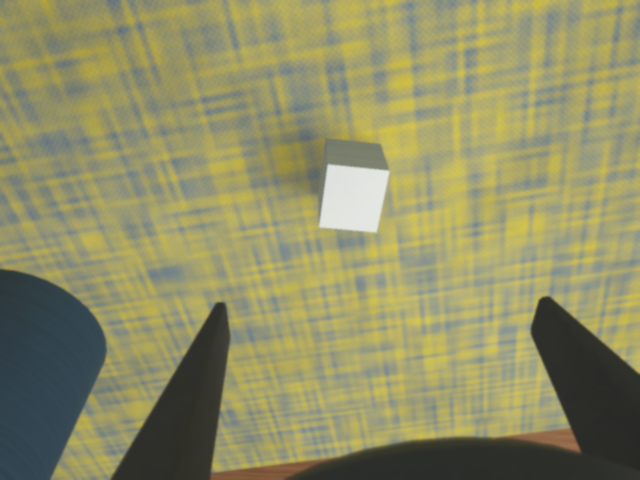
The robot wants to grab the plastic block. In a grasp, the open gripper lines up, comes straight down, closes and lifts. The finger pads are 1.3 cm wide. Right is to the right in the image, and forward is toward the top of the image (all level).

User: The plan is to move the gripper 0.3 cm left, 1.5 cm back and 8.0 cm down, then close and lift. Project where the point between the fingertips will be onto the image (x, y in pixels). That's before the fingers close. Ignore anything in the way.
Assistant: [347, 213]

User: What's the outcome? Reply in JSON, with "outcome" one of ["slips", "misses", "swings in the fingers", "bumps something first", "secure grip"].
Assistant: {"outcome": "secure grip"}
